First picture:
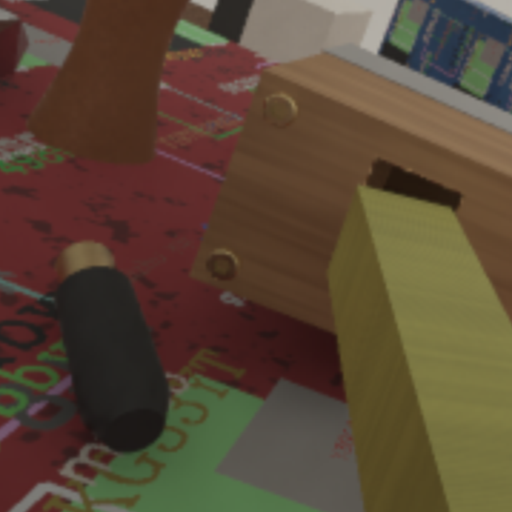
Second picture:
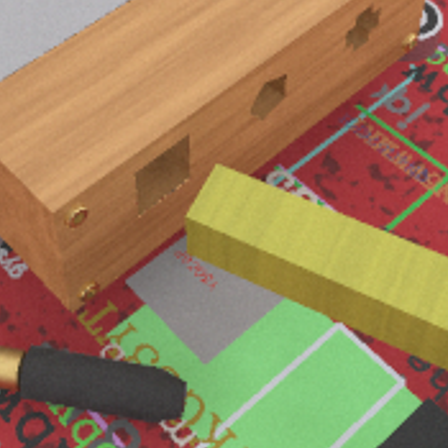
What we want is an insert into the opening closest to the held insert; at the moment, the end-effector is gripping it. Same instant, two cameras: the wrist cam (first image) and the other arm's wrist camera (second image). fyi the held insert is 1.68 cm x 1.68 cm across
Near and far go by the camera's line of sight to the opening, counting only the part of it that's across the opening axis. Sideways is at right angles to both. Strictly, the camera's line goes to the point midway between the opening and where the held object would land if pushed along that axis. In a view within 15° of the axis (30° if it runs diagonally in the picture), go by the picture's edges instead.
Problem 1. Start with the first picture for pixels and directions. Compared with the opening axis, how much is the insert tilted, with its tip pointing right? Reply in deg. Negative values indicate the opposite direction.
-20
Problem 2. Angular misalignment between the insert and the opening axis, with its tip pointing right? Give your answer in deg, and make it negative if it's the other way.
-20
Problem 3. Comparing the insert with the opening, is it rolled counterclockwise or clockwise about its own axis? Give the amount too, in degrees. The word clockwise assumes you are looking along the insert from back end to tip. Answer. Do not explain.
counterclockwise, 3°
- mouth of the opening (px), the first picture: [403, 217]
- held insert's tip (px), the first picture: [389, 239]
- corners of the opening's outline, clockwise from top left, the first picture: [376, 158], [463, 195], [428, 275], [343, 240]
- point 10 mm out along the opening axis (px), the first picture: [393, 233]
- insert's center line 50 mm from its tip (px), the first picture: [449, 424]
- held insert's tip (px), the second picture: [202, 208]
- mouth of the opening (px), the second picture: [163, 175]
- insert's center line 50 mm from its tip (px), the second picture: [401, 293]
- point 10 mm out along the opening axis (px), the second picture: [191, 199]
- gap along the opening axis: 13.9 mm
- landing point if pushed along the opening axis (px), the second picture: [164, 175]
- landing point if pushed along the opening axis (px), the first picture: [403, 217]
